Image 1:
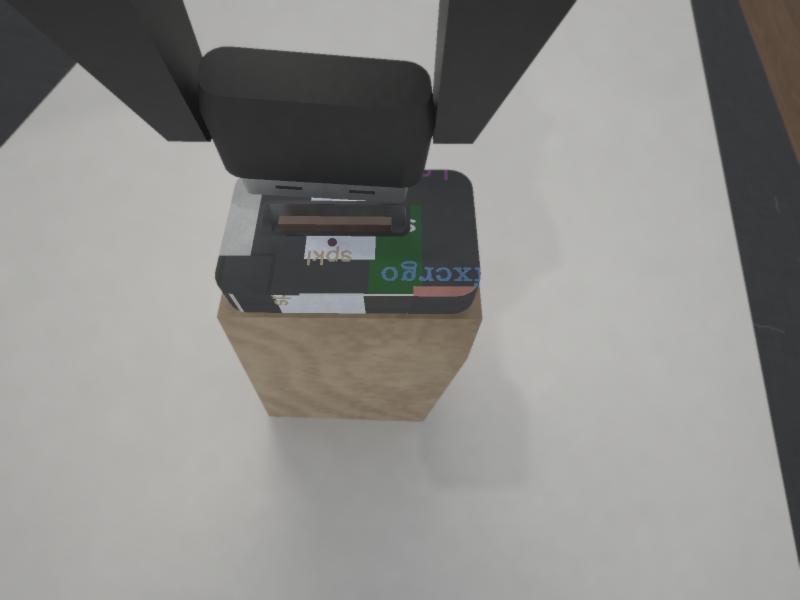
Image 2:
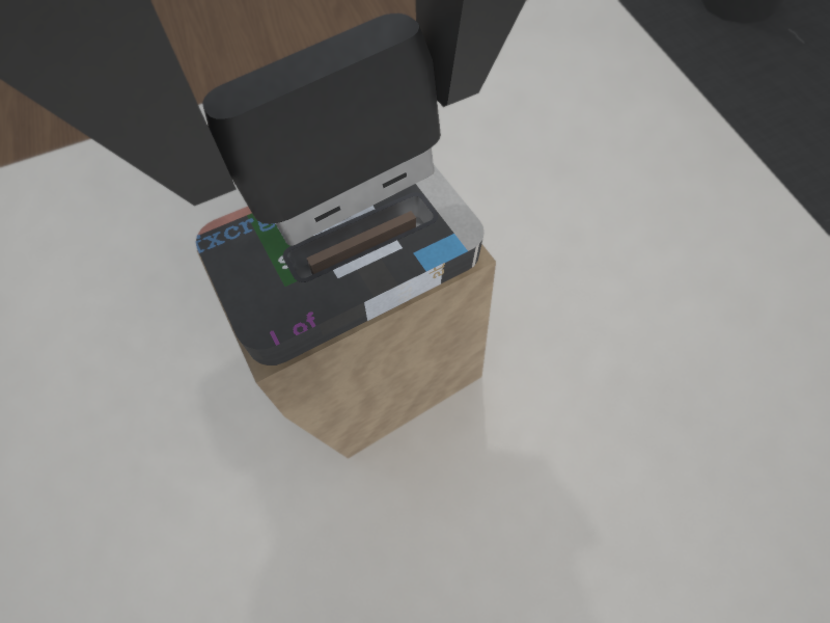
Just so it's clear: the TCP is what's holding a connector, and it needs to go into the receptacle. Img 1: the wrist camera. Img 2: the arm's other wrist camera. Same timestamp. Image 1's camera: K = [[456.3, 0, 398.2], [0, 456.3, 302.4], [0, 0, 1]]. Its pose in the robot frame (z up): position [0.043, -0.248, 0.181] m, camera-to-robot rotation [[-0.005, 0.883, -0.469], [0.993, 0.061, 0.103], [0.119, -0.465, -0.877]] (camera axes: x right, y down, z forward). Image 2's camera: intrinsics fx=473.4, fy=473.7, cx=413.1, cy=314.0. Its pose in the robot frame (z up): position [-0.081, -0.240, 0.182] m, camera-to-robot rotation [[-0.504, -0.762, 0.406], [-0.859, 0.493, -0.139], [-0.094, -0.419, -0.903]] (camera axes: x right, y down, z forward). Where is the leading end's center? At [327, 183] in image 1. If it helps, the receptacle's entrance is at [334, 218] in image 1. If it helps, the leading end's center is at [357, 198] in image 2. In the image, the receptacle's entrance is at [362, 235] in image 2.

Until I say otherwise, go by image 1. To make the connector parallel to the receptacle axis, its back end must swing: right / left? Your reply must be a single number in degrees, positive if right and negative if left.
-3
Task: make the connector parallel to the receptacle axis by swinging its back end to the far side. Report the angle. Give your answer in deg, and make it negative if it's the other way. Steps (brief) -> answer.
Leading end at [327, 183]
20 mm back along its center line: [320, 111]
If it were straight, that would be at [311, 97]
The difference has a component of 13.4 px to the near side
At about 4.16 px/mm, that's 13.4 / 4.16 = 3.2 mm
Its back end leans asin(3.2 / 20) = 9° that way, so its leading end points to the far side
Final answer: 9
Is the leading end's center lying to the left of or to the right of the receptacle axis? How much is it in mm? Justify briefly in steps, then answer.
Leading end at [327, 183], receptacle at [334, 218]
Gap along the axis ≈ 11.2 mm
Pushed straight in, it lands at [334, 218]
Its miss has a component of 0.0 px left
Scale that way ≈ 4.48 px/mm
Offset = 0.0 / 4.48 = 0.0 mm
Final answer: 0.0 mm
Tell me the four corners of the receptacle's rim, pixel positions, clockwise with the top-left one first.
[265, 203], [405, 204], [406, 232], [260, 231]
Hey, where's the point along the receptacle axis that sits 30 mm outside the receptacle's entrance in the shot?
[313, 103]
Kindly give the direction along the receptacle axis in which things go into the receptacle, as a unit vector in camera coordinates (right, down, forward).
[-0.01, 0.47, 0.88]
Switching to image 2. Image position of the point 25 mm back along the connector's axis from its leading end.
[317, 74]
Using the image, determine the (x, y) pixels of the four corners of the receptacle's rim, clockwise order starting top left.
[285, 252], [417, 194], [435, 218], [300, 280]
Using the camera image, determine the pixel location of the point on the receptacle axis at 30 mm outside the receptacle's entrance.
[345, 117]
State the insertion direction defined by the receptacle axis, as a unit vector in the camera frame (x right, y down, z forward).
[0.00, 0.47, 0.88]
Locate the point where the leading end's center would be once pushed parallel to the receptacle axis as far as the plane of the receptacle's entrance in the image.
[362, 234]
